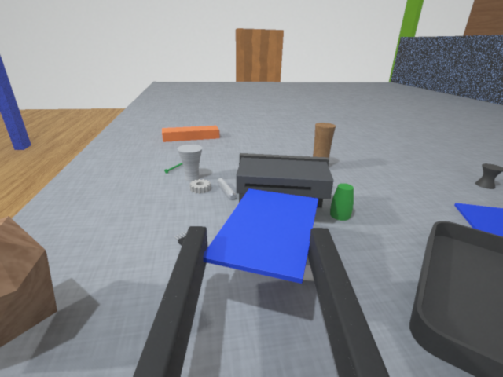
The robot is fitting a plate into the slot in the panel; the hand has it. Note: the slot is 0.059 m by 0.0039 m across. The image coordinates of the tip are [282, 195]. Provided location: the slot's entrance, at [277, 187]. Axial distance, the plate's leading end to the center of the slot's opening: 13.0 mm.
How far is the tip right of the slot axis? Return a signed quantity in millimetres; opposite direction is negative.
3.9
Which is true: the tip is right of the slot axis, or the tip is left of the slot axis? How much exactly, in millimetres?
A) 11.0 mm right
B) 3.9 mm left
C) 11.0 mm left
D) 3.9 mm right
D
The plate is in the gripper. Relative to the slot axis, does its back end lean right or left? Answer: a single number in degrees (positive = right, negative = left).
-12
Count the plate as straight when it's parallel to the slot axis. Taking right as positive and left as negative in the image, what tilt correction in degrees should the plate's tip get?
-12°
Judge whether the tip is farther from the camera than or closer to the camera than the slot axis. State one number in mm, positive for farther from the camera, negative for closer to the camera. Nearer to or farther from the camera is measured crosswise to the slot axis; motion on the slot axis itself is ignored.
1.3
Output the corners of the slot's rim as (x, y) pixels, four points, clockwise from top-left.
[244, 183], [311, 187], [311, 191], [244, 187]
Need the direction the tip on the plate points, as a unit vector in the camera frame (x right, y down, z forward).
[0.28, -0.41, 0.86]
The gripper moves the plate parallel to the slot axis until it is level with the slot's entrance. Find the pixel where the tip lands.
[282, 188]
